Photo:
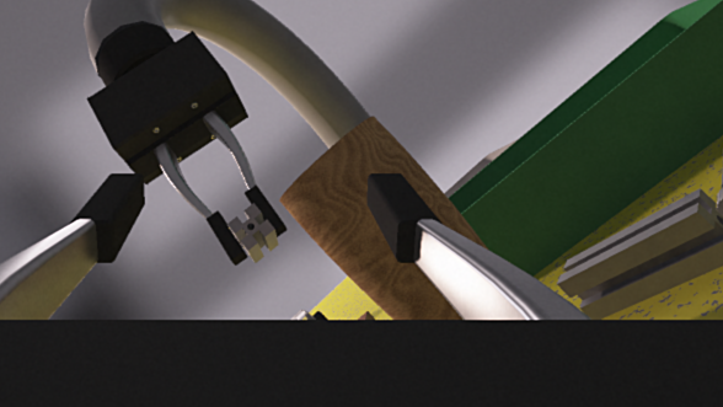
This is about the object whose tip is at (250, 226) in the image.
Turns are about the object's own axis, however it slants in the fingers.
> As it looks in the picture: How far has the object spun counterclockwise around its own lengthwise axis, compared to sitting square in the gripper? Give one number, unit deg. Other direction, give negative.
4.8
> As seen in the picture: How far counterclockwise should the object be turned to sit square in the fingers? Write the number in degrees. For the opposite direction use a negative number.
-4.8
